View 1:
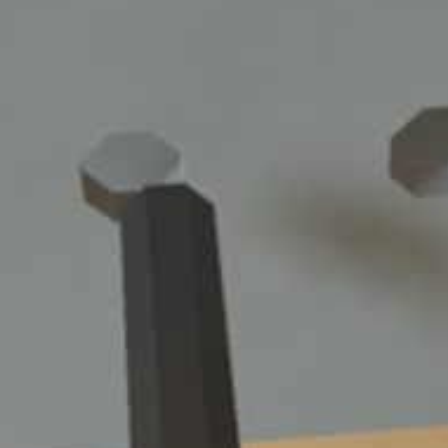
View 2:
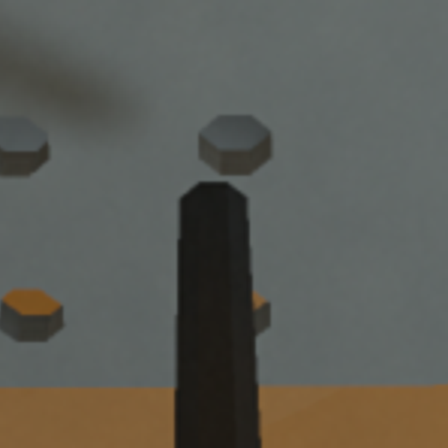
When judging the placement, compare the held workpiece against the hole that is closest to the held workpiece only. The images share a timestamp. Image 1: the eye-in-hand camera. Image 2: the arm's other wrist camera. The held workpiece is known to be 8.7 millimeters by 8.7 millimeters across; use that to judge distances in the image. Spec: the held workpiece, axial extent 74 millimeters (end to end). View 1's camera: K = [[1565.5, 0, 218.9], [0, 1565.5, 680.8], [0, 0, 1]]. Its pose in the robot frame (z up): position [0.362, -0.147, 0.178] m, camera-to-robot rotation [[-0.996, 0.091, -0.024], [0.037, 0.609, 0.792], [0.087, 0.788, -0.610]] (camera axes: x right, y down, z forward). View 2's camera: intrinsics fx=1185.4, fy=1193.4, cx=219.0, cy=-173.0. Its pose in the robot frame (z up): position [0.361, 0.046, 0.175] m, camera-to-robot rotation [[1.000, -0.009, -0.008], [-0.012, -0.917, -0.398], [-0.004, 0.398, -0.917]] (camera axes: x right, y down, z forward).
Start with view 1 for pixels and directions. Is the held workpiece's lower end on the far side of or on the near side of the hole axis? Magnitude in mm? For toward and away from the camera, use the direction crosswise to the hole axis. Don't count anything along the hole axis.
near side, 1.8 mm

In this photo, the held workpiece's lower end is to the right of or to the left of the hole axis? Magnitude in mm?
right, 2.9 mm

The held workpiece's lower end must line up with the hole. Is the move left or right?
left
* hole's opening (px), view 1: (132, 178)
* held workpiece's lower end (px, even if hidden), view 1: (168, 221)
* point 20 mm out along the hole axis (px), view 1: (144, 310)
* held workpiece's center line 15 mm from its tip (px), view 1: (175, 324)
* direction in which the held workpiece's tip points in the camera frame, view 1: [-0.07, -0.78, 0.62]
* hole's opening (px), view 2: (235, 145)
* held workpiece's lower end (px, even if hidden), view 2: (213, 206)
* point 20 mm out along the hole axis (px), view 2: (236, 253)
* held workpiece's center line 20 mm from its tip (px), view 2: (215, 331)
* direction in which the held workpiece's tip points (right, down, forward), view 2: [-0.02, -0.41, 0.91]
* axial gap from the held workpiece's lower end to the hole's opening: 9.8 mm
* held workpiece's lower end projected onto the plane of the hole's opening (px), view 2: (214, 156)
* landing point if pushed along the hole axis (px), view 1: (161, 159)
